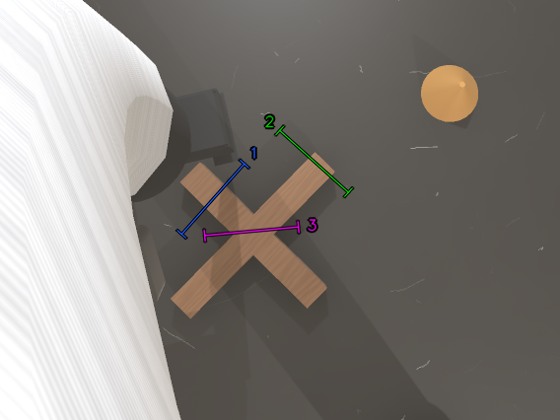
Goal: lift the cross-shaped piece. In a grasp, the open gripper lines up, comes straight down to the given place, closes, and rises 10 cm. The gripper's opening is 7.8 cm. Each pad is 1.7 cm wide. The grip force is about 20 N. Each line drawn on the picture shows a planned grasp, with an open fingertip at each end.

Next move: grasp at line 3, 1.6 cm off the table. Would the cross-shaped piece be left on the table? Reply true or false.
false
